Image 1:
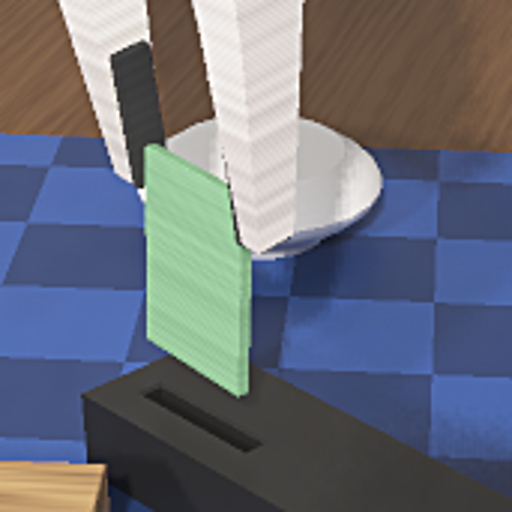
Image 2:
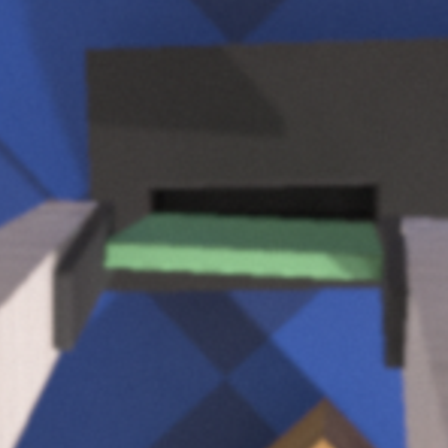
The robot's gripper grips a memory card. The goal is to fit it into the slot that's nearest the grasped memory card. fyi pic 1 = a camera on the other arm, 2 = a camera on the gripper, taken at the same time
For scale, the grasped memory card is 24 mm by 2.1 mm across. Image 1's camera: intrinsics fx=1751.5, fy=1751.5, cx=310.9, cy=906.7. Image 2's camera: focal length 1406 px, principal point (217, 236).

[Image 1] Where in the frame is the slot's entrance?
(202, 416)
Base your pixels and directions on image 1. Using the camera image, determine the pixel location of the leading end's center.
(196, 366)
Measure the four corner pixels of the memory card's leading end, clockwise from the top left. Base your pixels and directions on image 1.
(147, 339), (157, 336), (247, 393), (237, 397)
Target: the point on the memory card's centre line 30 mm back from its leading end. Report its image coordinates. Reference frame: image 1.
(198, 183)
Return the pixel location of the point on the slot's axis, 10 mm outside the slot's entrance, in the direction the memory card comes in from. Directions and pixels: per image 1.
(200, 361)
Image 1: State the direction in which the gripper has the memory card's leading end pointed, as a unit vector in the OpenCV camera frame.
[-0.05, 0.71, 0.70]
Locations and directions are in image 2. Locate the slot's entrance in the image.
(260, 205)
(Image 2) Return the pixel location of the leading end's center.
(261, 228)
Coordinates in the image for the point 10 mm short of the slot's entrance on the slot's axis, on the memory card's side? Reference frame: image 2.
(254, 215)
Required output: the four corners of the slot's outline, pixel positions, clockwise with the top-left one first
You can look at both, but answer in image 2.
(147, 188), (374, 184), (375, 221), (149, 225)
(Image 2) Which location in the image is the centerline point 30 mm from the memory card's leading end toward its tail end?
(244, 258)
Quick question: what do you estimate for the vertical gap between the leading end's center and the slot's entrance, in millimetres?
10 mm
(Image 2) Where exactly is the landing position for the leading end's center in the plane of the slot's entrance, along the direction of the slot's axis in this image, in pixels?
(267, 217)
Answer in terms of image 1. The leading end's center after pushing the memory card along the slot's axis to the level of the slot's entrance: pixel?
(198, 421)
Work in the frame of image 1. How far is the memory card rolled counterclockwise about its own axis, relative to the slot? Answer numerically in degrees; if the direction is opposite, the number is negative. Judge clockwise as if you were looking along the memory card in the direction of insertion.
-4
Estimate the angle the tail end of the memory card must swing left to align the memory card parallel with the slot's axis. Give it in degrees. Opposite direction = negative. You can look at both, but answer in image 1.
+2
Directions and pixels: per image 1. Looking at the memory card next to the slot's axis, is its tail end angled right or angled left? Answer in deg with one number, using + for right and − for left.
+2
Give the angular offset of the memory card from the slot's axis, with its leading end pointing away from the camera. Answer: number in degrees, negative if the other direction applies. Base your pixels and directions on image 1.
-1
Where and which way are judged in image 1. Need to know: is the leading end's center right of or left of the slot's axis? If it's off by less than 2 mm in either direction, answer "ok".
ok
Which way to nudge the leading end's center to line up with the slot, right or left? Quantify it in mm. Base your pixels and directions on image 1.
Right, 1 mm
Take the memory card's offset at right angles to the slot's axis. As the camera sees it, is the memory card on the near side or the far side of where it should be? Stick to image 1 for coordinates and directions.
the near side
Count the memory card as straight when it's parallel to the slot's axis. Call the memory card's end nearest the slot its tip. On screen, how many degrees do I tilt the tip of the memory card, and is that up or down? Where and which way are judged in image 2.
2°, up
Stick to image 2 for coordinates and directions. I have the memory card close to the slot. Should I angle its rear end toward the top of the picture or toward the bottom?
Bottom
